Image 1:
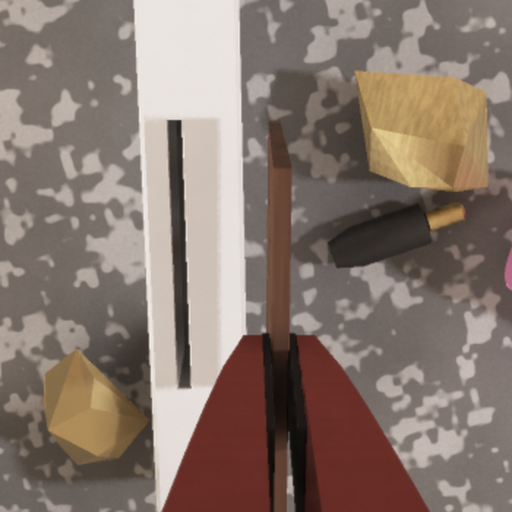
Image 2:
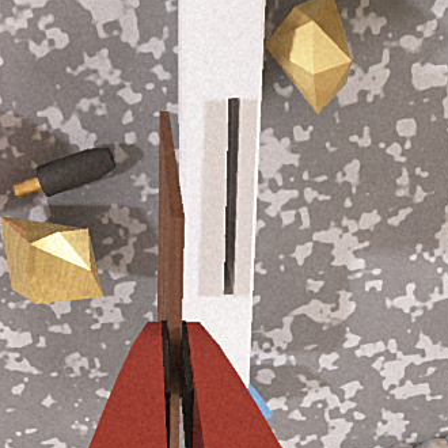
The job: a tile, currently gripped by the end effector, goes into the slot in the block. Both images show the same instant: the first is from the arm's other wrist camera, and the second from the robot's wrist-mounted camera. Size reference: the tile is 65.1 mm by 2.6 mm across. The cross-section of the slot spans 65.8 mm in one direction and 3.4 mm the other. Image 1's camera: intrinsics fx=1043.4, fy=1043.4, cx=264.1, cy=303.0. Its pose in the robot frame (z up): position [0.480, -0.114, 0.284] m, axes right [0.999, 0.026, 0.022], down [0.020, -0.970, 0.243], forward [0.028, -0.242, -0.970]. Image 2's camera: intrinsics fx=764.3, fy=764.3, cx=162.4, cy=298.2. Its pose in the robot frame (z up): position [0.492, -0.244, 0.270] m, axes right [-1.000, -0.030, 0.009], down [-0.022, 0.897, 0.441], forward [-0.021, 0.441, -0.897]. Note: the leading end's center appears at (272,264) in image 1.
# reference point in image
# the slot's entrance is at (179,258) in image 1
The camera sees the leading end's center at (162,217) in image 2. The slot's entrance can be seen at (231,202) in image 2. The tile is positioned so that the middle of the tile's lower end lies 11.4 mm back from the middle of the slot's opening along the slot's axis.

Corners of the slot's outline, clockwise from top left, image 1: (167,120), (181,119), (191,388), (177,388)
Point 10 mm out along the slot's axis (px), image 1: (177,267)
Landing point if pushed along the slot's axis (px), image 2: (162,205)
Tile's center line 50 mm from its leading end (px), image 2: (168,287)
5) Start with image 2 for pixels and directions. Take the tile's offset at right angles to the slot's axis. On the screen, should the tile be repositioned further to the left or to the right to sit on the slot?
It should be repositioned further to the right.
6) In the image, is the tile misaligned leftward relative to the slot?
Yes
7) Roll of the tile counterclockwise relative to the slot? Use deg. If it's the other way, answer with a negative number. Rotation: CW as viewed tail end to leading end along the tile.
-1
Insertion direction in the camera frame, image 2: [-0.01, -0.44, 0.90]
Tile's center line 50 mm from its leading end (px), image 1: (275,320)
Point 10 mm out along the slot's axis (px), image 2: (234,213)
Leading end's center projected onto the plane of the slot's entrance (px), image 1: (271,254)
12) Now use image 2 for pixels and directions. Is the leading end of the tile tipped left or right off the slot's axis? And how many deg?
Left, 1°
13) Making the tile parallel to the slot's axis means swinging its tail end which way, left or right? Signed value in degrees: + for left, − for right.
1
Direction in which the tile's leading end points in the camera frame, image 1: [0.00, -0.24, 0.97]
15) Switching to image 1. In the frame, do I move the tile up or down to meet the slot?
down
